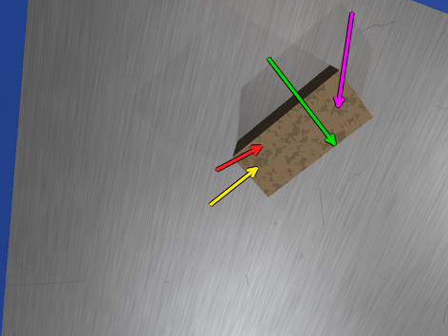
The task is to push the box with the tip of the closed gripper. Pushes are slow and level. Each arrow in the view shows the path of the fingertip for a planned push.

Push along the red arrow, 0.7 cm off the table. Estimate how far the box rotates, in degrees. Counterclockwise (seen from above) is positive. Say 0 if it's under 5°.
0
